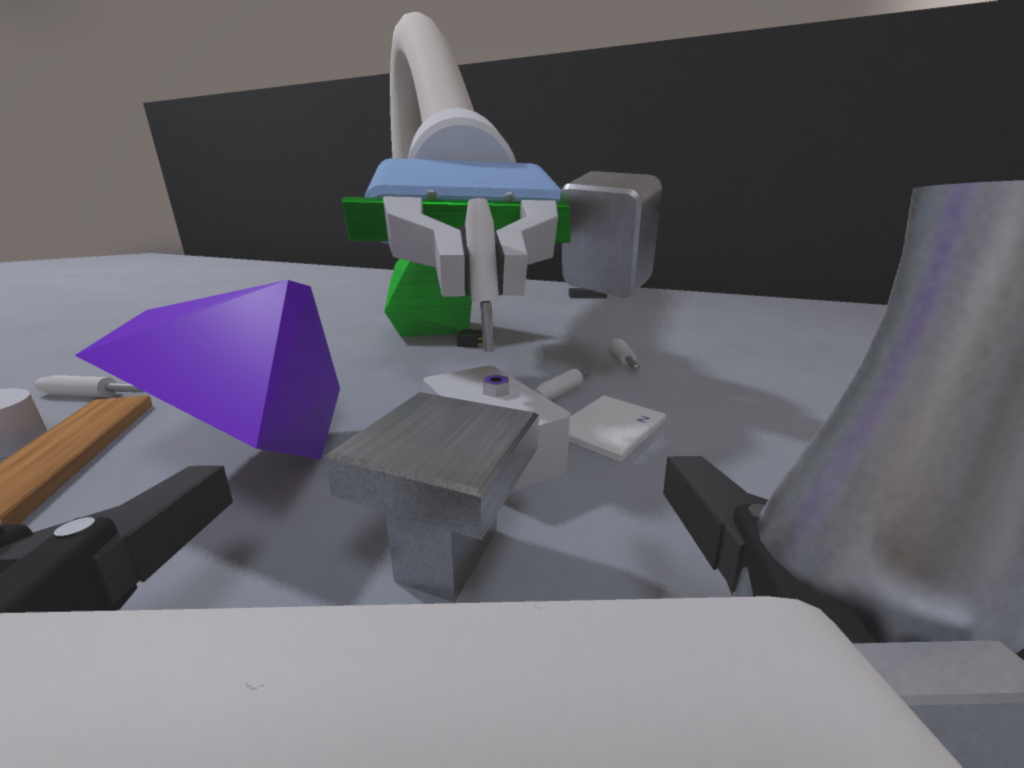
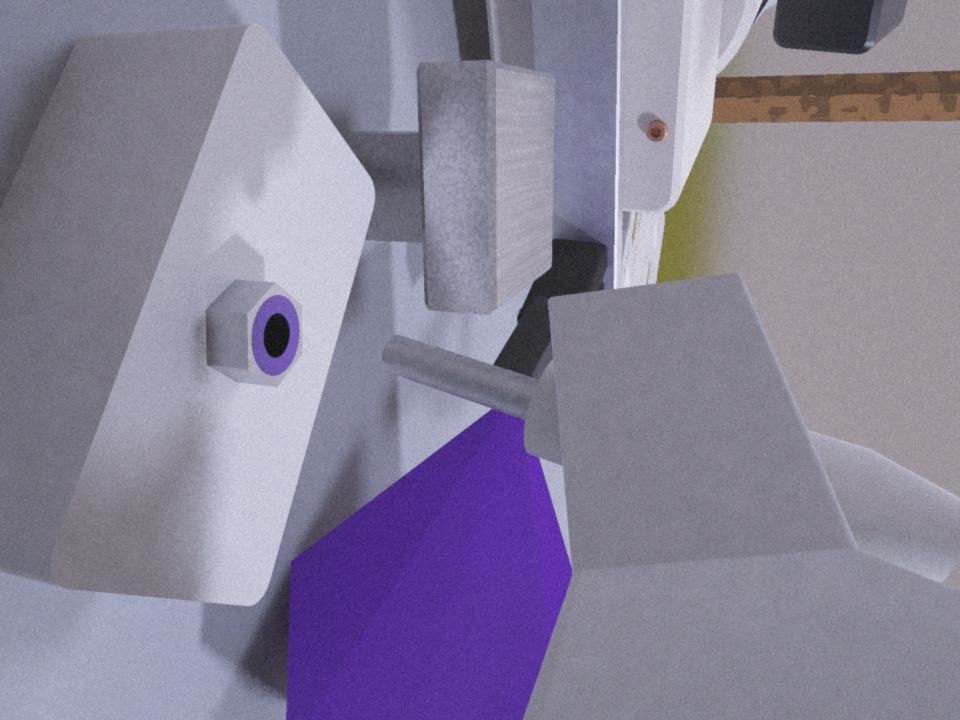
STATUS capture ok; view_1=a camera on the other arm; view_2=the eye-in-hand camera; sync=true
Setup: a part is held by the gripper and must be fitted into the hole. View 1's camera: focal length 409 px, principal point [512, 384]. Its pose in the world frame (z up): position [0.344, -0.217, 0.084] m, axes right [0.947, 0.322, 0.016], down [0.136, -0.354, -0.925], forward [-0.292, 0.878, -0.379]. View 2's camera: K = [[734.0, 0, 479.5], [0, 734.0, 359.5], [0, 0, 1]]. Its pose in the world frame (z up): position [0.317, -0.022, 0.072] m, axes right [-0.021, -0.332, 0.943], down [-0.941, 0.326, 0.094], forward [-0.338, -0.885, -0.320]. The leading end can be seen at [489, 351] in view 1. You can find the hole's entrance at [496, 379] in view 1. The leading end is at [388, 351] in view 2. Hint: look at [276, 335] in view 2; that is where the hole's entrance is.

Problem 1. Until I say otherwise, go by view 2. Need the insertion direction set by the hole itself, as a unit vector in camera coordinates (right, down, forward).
[-0.94, -0.09, 0.32]
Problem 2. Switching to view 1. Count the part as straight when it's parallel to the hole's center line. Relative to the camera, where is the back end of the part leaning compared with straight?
Away from the camera
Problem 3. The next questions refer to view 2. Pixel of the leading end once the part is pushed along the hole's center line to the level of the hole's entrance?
[292, 342]
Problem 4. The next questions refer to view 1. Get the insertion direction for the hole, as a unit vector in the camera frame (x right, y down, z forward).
[-0.02, 0.93, 0.38]
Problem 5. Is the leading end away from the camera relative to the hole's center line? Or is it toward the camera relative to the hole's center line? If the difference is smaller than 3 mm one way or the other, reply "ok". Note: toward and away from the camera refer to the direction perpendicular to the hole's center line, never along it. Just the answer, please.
ok
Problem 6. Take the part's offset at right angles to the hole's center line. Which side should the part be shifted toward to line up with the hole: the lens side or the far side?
the far side
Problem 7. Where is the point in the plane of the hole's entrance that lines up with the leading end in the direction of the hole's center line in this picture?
[489, 381]
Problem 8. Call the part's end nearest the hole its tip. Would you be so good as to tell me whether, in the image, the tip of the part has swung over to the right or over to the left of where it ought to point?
It has swung 4.2° over to the right.
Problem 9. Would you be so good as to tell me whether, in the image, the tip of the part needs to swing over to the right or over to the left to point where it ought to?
It needs to swing 4.2° over to the left.
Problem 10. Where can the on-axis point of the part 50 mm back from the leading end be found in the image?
[478, 204]
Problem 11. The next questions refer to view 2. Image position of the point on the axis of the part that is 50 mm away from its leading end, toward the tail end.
[935, 535]
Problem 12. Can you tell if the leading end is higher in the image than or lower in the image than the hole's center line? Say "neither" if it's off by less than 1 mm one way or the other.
neither
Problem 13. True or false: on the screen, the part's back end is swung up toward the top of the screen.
False
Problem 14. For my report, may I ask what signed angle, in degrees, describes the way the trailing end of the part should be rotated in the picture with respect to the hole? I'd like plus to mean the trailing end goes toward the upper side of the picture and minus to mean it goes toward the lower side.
+11.1°
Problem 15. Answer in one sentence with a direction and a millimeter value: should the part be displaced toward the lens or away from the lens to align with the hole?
It should be displaced 3.0 mm toward the lens.
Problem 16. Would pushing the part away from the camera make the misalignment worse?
Yes
